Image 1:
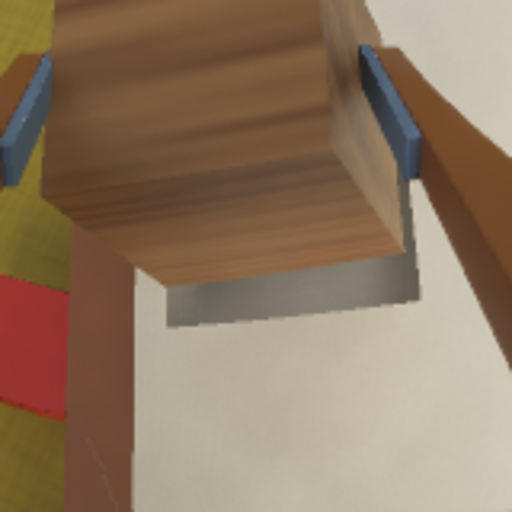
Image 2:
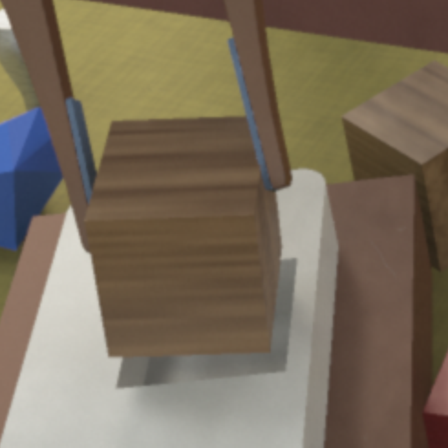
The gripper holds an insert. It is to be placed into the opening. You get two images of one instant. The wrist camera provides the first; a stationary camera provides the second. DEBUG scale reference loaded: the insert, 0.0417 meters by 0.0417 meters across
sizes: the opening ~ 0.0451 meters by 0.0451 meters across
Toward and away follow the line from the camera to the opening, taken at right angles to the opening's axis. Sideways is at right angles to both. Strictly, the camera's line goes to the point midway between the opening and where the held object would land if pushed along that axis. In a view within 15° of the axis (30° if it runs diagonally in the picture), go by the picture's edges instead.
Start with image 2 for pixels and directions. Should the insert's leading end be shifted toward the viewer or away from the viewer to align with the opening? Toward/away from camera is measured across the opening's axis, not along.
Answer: away
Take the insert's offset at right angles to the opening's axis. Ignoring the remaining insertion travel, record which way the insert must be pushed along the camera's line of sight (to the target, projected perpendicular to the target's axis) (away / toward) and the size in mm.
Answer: Away, 3.0 mm
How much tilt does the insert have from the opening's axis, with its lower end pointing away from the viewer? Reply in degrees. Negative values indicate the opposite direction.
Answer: 2
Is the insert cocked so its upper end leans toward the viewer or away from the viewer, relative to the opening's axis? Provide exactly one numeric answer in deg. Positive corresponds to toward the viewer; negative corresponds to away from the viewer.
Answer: 2
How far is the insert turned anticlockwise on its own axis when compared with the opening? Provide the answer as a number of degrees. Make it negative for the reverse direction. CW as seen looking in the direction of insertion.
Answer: 0
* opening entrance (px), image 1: (285, 198)
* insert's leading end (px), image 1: (276, 159)
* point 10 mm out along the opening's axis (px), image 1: (273, 178)
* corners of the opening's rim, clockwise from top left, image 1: (167, 105), (396, 71), (421, 301), (167, 328)
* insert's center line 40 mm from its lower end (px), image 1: (190, 54)
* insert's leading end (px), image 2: (198, 300)
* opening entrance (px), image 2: (209, 320)
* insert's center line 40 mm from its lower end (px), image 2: (181, 179)
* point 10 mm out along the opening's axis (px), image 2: (202, 292)
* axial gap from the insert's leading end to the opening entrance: 10.3 mm
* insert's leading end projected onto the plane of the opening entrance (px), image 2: (206, 329)
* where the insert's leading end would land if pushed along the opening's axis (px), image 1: (288, 181)
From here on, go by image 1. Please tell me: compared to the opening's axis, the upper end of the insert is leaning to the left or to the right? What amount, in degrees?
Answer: left, 5°
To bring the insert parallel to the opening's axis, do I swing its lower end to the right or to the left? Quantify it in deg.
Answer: left, 5°
